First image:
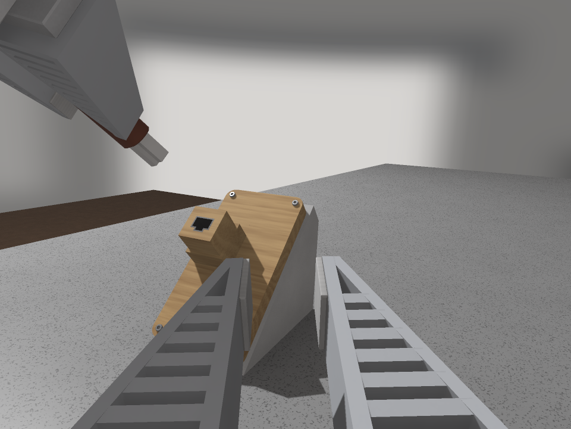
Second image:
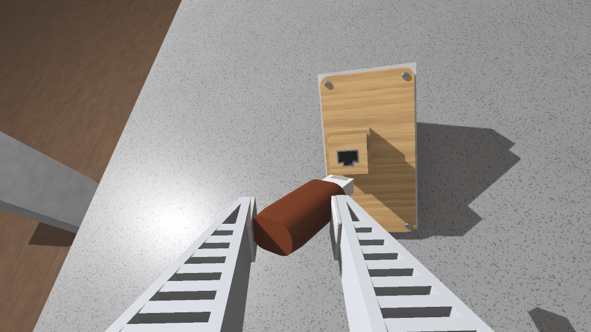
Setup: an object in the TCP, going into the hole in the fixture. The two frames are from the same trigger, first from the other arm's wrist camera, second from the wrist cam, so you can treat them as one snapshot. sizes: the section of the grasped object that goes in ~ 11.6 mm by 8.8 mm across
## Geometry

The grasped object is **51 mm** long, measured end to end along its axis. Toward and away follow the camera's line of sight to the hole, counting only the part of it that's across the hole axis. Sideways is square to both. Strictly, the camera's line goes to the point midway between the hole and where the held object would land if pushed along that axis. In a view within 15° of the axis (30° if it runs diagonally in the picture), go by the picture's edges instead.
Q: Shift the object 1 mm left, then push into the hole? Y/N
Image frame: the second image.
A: No. Tilt the object's back end 21° right and 4° up in the image, pivoting on its leading end. Twist it 5° counterclockwise, as seen from its back end. Then make that move, and push it straight in.
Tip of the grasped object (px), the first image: (159, 158)
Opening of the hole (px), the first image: (202, 222)
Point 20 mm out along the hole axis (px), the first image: (188, 202)
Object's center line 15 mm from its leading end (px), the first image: (137, 138)
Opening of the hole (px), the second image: (347, 156)
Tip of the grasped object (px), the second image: (342, 183)
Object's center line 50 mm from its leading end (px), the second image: (272, 234)
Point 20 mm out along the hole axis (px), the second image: (345, 164)
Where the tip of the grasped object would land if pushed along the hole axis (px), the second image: (349, 156)
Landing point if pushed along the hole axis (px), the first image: (203, 222)

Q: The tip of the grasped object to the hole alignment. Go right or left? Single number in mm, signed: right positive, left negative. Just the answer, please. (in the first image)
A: -1
